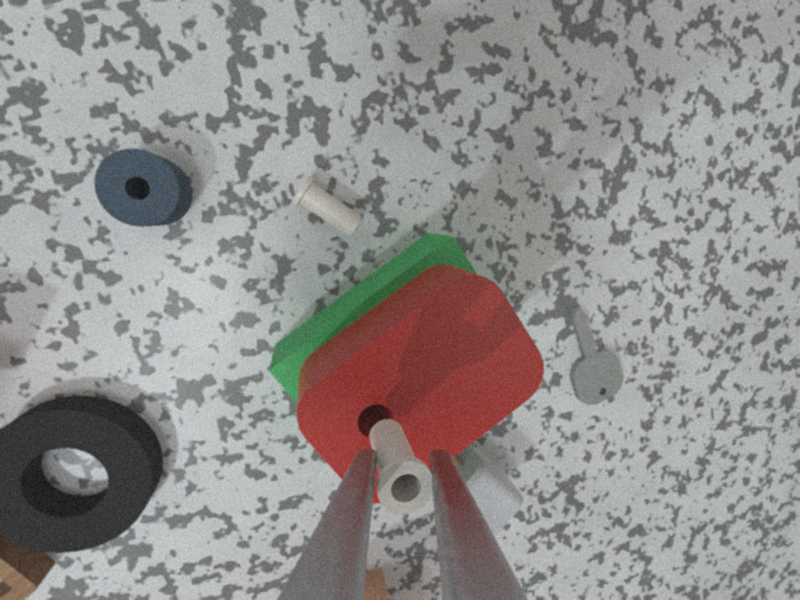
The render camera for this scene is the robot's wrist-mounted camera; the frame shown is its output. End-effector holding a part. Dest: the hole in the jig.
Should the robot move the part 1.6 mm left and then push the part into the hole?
Yes. It's already straight, so go ahead.

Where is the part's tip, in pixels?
(386, 435)

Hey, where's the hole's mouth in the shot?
(375, 421)

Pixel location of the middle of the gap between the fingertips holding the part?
(403, 456)

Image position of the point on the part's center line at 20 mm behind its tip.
(401, 476)

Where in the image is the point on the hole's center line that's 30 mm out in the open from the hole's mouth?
(395, 483)

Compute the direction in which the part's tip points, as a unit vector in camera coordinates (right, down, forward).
[-0.21, -0.16, 0.96]

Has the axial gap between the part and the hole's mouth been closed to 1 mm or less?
No

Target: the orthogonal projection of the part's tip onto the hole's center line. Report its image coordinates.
(380, 436)

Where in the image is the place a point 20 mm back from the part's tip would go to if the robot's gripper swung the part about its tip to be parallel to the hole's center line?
(401, 478)

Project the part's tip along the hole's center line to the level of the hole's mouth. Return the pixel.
(381, 420)
